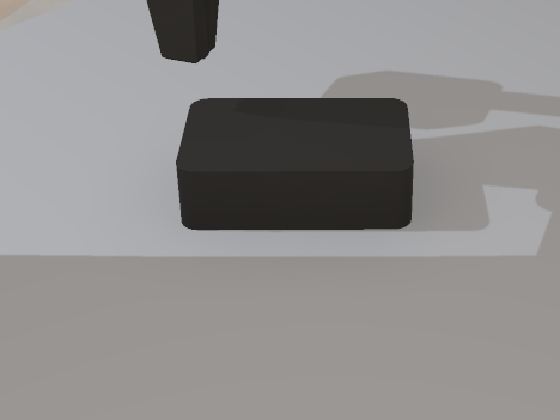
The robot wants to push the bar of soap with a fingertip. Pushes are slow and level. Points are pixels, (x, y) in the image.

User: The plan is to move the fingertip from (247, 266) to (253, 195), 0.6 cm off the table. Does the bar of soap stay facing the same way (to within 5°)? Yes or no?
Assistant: No
